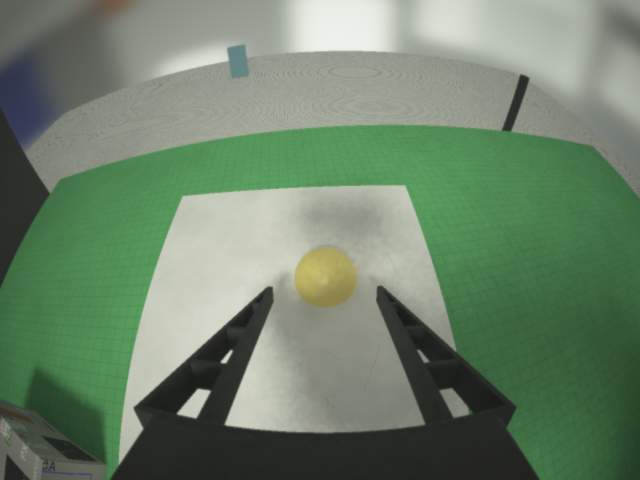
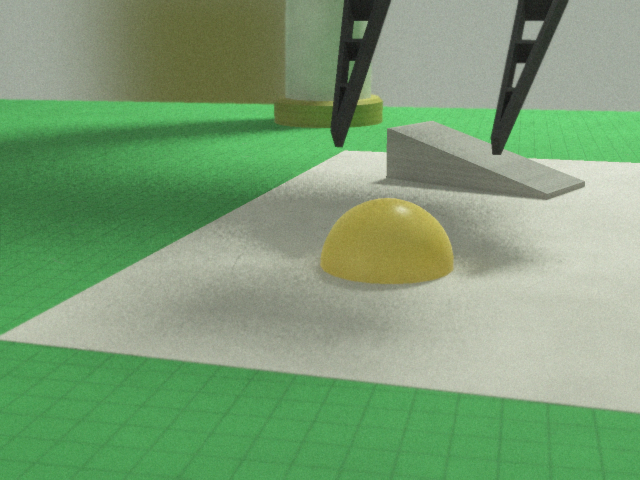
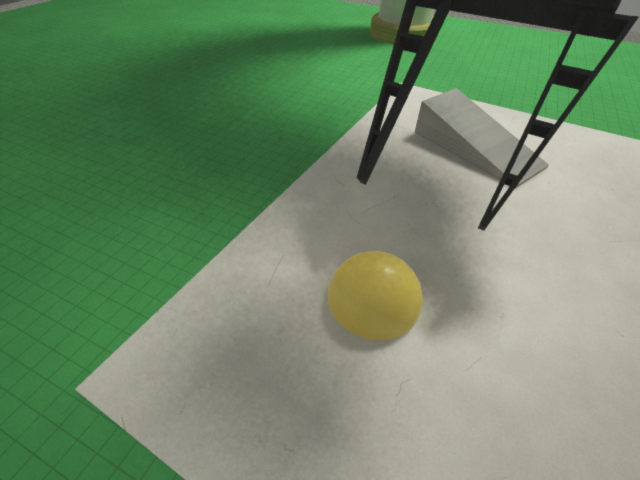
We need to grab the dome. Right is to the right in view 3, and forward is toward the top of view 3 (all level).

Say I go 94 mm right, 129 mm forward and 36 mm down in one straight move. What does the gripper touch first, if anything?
The plastic wedge
